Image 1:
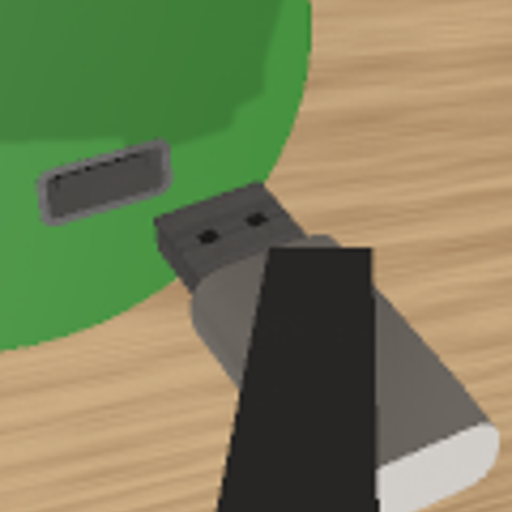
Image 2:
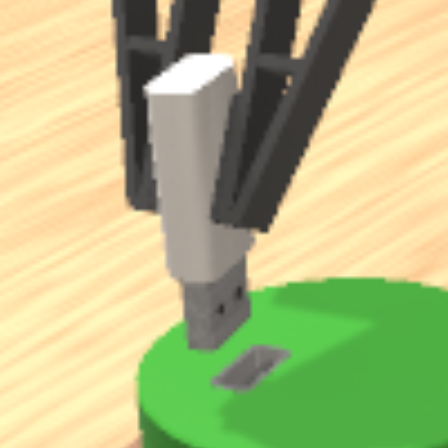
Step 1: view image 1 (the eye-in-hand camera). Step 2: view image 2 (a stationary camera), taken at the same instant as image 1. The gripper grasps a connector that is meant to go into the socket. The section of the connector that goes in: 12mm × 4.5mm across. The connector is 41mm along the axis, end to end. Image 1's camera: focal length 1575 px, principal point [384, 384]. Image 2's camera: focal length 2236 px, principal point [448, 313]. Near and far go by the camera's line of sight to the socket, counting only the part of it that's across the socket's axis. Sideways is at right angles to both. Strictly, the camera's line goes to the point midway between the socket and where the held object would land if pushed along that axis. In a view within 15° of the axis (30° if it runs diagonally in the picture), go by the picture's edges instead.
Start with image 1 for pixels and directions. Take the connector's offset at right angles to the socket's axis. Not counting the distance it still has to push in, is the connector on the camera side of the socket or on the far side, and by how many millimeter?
On the far side, 3.3 mm.

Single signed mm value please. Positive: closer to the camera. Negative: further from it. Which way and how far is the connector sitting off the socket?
-3.3

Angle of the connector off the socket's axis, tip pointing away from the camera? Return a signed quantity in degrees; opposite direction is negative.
-1

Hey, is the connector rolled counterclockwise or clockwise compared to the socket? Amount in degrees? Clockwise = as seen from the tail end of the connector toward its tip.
Counterclockwise, 2°

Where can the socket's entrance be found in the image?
[106, 182]

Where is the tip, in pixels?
[208, 214]

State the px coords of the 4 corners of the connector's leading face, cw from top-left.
[152, 215], [259, 178], [261, 212], [156, 250]

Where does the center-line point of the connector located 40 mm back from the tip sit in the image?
[415, 469]

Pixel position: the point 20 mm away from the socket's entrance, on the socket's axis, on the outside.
[187, 294]

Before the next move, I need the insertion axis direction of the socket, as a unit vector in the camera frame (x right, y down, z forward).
[-0.50, -0.61, 0.61]

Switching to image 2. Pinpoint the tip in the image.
[220, 333]

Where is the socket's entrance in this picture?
[250, 367]

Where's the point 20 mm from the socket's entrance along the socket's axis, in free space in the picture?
[240, 249]

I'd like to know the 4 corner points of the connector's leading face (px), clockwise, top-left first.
[187, 349], [226, 313], [252, 317], [214, 354]

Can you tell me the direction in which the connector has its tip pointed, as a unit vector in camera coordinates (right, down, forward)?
[0.05, 0.89, 0.46]

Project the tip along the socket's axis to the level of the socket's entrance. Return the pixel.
[225, 388]

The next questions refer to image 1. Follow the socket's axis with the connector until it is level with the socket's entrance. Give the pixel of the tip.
[170, 165]
